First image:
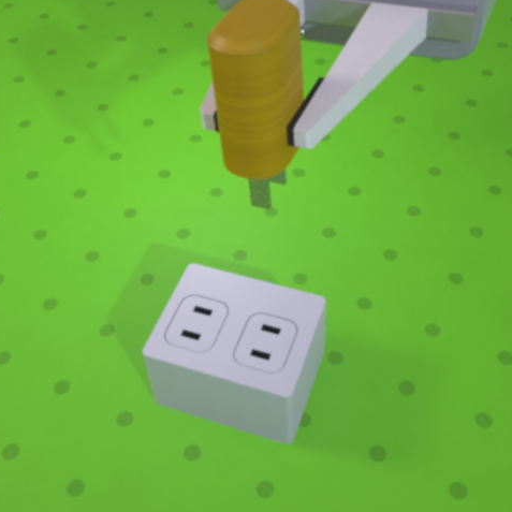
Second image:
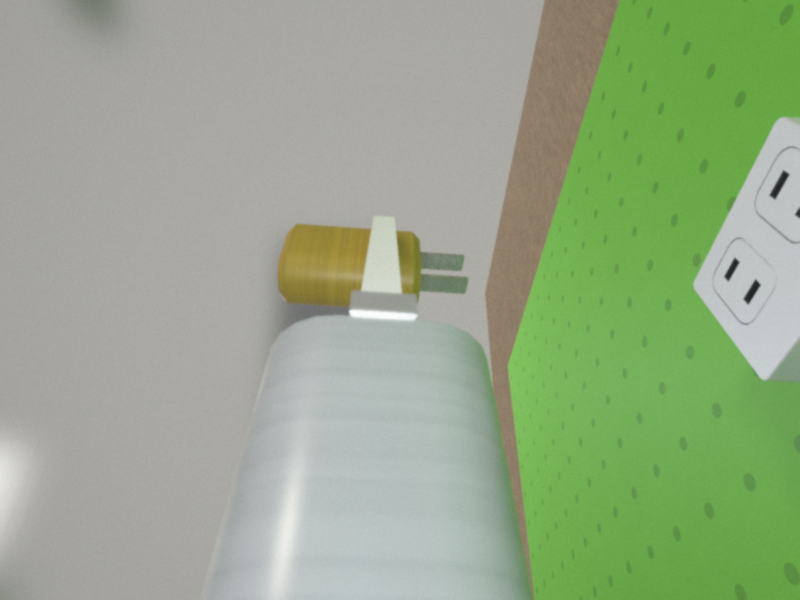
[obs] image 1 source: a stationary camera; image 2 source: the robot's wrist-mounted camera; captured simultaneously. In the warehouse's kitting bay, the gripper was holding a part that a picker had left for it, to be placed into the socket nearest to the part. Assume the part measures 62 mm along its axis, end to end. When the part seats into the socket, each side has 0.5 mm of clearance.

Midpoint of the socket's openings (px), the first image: (265, 341)
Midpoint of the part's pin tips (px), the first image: (269, 194)
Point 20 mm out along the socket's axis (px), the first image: (264, 312)
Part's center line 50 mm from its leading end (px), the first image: (256, 56)
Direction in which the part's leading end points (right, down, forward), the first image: [0.07, 0.77, 0.64]
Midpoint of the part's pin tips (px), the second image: (464, 274)
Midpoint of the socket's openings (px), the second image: (741, 280)
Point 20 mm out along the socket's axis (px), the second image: (678, 277)
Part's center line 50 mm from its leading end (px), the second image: (321, 264)
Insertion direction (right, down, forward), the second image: [1.00, 0.05, -0.05]
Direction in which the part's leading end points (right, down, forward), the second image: [1.00, 0.06, 0.05]
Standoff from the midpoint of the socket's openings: 89.2 mm
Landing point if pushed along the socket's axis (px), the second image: (728, 287)
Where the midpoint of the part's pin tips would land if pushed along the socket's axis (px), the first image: (275, 352)
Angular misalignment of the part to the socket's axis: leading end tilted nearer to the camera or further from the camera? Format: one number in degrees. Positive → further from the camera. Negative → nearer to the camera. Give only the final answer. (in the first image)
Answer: -5
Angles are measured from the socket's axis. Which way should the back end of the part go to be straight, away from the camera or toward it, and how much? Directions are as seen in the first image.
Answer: Toward the camera, 5 degrees.
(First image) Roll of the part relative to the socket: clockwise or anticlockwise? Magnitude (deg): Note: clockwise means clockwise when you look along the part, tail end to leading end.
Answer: Clockwise, 3°
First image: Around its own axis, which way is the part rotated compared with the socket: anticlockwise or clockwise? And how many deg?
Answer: Clockwise, 3°
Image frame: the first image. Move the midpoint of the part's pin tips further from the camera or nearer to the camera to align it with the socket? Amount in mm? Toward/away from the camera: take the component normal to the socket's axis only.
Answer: Further, 5.3 mm
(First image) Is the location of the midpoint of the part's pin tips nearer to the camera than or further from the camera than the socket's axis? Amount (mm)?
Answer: Nearer, 5.3 mm
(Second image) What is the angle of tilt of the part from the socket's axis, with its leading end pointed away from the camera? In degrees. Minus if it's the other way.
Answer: 5
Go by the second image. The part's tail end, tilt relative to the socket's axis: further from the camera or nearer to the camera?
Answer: Nearer
